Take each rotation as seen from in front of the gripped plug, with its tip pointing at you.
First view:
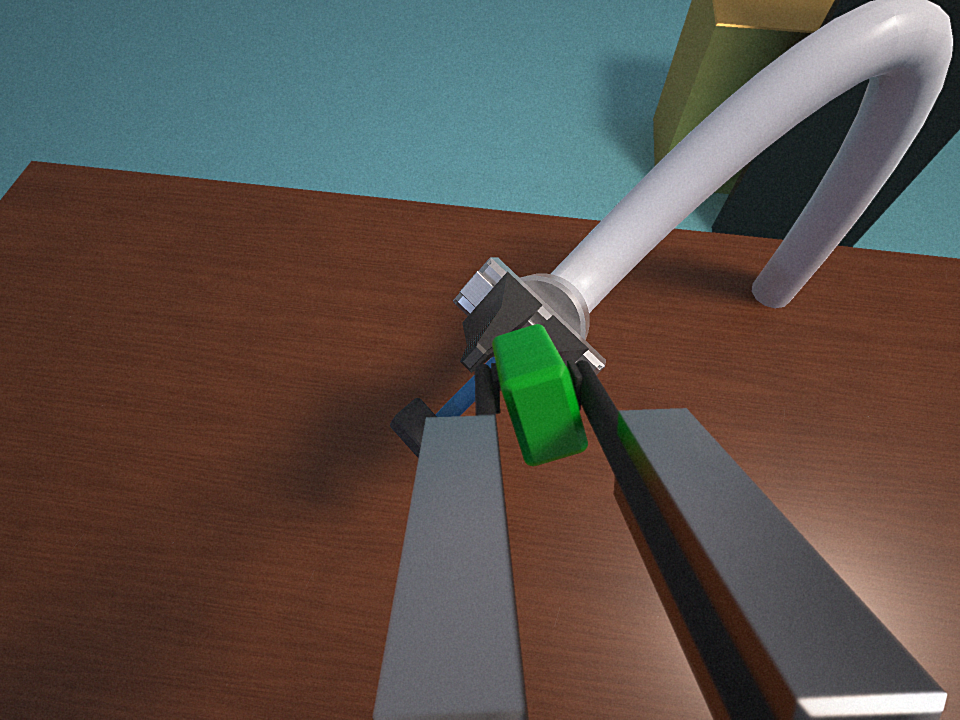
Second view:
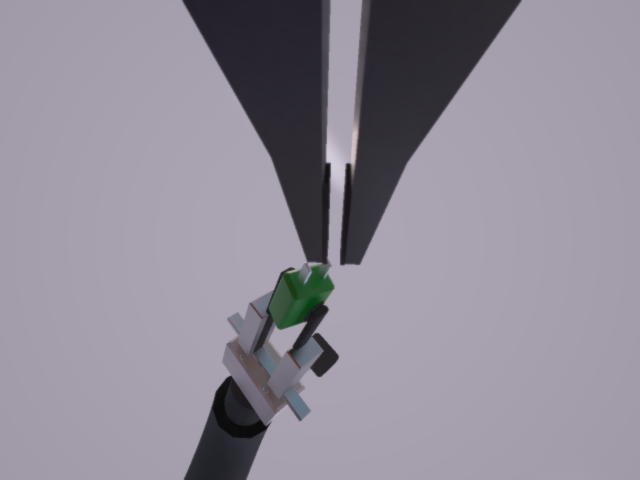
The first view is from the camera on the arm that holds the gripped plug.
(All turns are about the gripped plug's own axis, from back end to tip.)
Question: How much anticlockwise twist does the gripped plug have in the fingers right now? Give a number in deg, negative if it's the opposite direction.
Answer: -16
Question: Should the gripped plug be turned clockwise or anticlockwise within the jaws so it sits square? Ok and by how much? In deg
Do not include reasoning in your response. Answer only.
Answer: 16° anticlockwise
